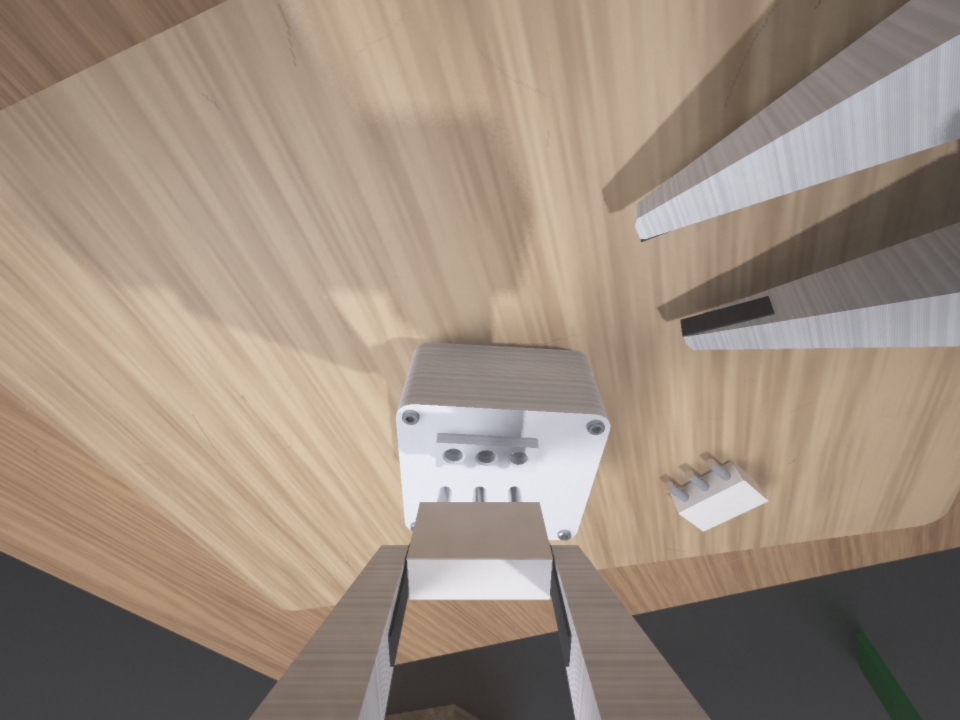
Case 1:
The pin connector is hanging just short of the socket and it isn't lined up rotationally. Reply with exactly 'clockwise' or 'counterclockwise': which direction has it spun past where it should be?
counterclockwise

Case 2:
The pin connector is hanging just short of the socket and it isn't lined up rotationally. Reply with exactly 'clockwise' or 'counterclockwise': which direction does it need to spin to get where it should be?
clockwise

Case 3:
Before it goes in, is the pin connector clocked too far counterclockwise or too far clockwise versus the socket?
counterclockwise

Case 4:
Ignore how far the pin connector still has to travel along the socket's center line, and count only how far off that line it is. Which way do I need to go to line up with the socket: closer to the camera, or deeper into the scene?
Closer to the camera.

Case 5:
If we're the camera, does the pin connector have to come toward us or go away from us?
toward us

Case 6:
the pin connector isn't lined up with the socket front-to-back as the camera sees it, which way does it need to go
forward, toward the camera

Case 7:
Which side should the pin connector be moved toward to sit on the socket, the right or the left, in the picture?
right

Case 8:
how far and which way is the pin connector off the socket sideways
2.1 mm left

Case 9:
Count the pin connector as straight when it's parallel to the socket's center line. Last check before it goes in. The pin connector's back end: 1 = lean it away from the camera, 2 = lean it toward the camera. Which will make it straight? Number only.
1

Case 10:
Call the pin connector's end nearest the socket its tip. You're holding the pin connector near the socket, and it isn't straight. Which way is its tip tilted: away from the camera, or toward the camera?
away

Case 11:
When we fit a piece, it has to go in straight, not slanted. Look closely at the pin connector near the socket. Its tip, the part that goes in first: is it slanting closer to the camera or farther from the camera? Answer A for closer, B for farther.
B
